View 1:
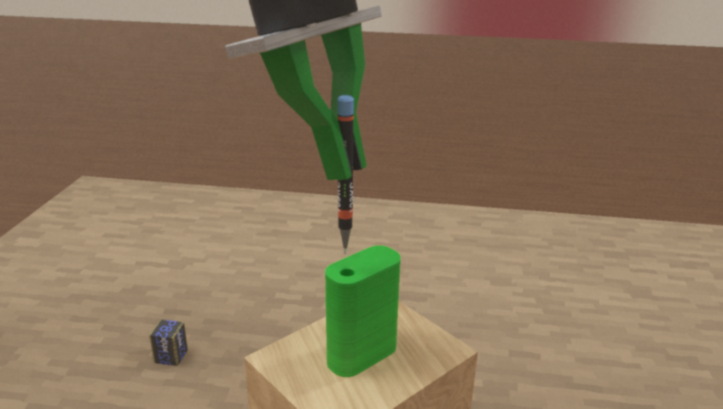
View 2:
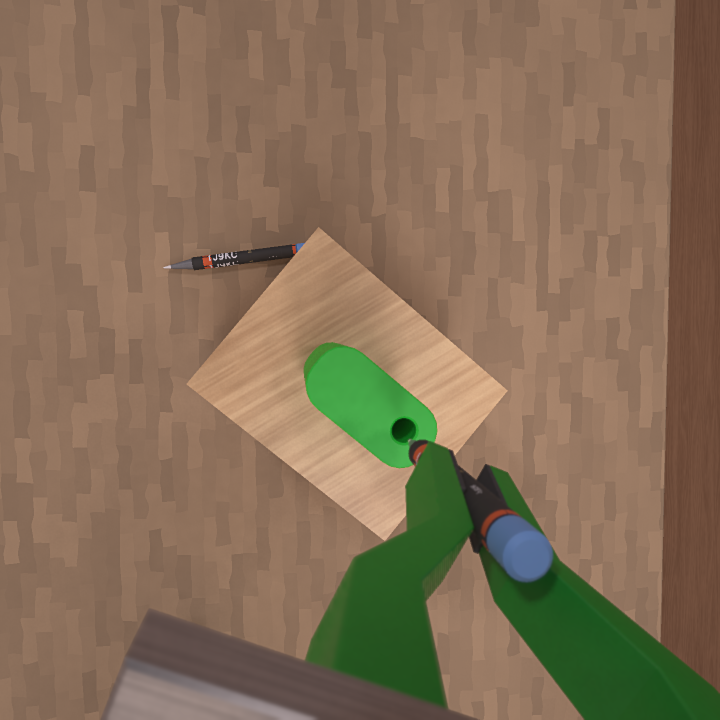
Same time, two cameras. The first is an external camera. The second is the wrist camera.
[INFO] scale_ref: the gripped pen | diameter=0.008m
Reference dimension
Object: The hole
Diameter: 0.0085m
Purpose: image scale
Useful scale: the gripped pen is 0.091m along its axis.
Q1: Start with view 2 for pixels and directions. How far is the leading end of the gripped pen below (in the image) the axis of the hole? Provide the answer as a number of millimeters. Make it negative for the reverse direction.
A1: 1.2

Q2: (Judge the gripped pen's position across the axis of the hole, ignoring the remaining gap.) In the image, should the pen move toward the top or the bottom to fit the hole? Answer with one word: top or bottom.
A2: top
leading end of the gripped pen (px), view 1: (345, 254)
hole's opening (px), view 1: (347, 271)
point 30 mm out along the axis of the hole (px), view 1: (347, 225)
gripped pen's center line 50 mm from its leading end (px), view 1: (345, 173)
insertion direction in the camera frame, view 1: [-0.01, 0.89, 0.45]
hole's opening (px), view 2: (404, 430)
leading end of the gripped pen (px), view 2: (409, 440)
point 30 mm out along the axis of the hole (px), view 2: (424, 449)
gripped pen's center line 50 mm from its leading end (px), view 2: (454, 484)
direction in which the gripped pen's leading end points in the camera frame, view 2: [-0.11, -0.05, 0.99]
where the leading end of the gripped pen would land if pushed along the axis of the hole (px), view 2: (402, 434)
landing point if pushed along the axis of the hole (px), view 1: (345, 271)

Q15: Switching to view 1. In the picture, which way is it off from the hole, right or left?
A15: left

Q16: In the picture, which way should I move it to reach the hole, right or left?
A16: right
